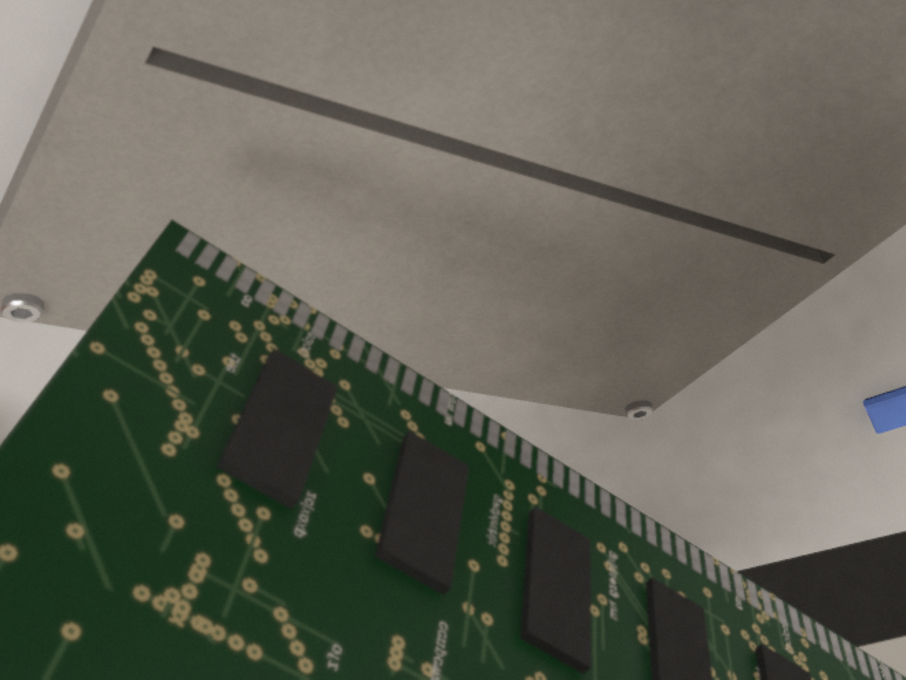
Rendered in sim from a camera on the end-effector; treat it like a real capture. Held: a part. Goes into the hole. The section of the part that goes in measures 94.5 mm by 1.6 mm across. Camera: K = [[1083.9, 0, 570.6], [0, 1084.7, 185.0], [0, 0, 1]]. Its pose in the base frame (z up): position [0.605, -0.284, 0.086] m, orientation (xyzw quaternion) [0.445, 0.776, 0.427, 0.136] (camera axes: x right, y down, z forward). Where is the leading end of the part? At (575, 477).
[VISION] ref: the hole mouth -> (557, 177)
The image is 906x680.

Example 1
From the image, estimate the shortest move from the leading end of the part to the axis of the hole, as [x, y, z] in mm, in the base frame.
[-6.3, 0.4, 0.0]
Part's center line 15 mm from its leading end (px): (574, 589)

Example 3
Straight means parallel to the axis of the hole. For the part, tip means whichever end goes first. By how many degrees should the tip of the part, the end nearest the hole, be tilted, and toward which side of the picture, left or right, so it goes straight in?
7° to the left

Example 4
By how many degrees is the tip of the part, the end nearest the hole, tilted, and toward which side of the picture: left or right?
7° to the right

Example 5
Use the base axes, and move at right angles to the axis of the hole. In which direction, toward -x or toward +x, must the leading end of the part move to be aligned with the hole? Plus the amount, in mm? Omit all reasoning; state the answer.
6.3 mm -x

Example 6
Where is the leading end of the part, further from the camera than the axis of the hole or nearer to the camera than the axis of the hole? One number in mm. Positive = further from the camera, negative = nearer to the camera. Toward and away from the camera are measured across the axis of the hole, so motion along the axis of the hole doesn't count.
4.6

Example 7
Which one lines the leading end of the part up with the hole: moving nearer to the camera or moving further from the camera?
Nearer

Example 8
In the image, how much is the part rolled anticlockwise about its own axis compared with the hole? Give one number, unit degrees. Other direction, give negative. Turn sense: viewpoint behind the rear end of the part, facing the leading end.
-5

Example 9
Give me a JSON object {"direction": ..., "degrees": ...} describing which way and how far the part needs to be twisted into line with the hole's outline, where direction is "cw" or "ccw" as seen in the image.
{"direction": "ccw", "degrees": 5}
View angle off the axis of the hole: 53°

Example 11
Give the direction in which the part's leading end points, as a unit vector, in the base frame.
[0.28, 0.40, -0.87]
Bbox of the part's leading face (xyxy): [187, 232, 893, 676]
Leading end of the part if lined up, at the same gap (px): (614, 451)
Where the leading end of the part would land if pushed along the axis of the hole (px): (526, 206)

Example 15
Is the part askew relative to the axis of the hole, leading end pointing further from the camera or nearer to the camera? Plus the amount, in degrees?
28° further

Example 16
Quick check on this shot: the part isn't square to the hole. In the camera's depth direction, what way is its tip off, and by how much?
Away from the camera, 28°
